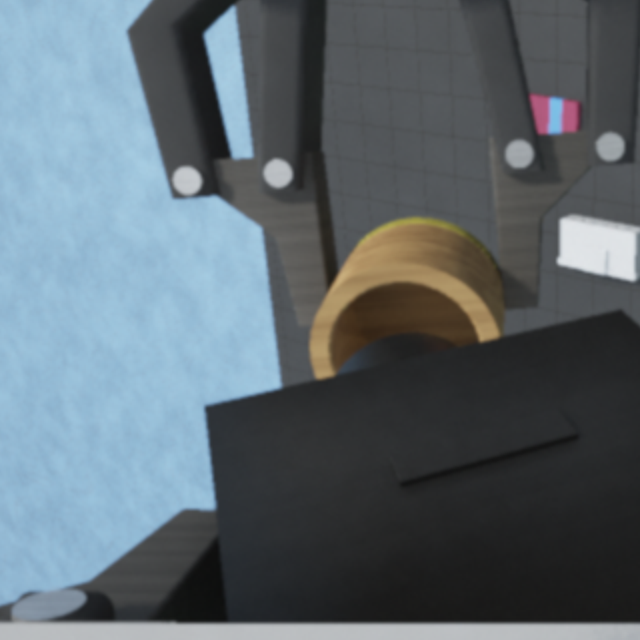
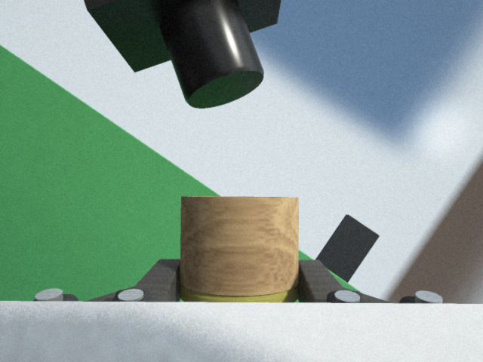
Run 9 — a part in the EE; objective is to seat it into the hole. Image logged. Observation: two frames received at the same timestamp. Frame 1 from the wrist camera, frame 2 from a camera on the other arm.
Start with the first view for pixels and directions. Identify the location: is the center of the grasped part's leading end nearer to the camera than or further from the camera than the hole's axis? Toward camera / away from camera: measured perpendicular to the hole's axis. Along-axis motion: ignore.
Nearer
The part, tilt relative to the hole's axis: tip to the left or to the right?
Left
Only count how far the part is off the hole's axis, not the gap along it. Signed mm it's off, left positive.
-1.6 mm
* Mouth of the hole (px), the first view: (406, 353)
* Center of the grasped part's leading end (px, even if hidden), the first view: (403, 401)
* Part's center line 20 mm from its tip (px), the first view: (444, 483)
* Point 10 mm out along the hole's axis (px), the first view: (397, 381)
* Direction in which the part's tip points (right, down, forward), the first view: [-0.37, -0.37, 0.85]
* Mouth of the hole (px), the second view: (239, 196)
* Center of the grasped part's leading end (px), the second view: (226, 91)
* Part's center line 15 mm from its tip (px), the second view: (206, 36)
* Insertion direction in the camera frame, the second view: [-0.01, 1.00, -0.04]
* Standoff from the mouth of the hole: 26.1 mm
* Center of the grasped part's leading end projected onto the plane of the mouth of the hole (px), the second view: (225, 196)
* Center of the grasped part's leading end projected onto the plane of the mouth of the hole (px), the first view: (425, 324)
